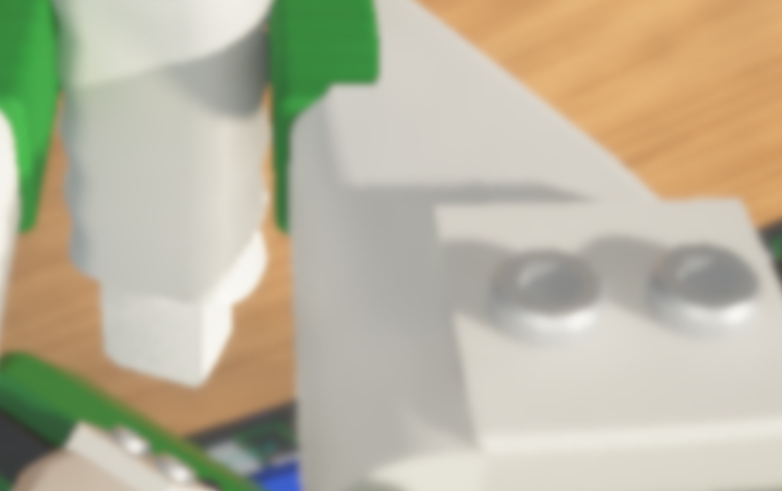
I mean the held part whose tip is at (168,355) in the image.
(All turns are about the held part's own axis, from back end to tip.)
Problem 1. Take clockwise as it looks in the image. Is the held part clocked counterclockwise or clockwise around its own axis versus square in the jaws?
Clockwise
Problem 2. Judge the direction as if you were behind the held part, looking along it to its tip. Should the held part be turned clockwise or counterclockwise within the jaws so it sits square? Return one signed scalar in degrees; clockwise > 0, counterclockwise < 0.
-20
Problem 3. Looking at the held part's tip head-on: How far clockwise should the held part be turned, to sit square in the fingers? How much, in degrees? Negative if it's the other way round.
20
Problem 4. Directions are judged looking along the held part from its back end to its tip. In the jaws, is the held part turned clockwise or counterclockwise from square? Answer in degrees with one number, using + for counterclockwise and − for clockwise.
-20
